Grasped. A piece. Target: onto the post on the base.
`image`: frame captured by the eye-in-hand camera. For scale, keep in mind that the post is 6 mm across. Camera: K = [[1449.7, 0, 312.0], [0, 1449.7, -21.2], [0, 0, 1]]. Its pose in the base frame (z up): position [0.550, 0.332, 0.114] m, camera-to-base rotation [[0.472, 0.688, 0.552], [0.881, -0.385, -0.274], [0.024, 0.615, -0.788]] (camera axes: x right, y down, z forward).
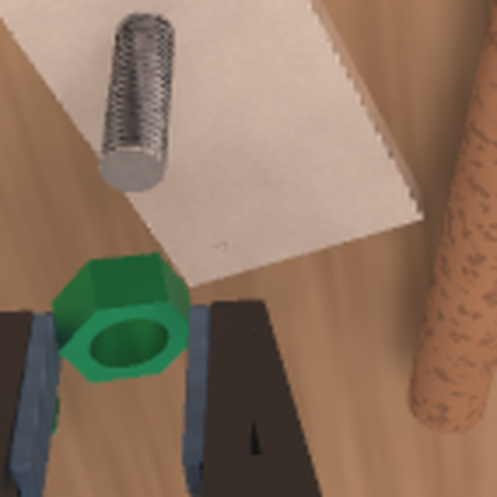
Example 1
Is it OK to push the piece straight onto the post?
No. Swing the piece's back end 13° left and 2° towards the camera, pivoting on its leading end. Then slide it straight on.

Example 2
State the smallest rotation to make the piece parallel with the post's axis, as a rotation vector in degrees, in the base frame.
[9, -10, 0]

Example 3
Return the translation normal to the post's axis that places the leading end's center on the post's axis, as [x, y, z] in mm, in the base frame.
[0.0, 0.0, 0.0]
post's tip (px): (131, 171)
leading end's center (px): (119, 291)
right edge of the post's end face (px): (164, 174)
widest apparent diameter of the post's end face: 66 px
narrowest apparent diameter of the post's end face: 46 px
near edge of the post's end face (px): (134, 148)
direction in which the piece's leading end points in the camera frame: [-0.25, -0.65, 0.72]
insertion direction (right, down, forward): [-0.02, -0.62, 0.79]
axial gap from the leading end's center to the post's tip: 1.35 cm
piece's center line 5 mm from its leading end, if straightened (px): (114, 341)
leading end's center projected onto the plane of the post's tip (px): (131, 170)
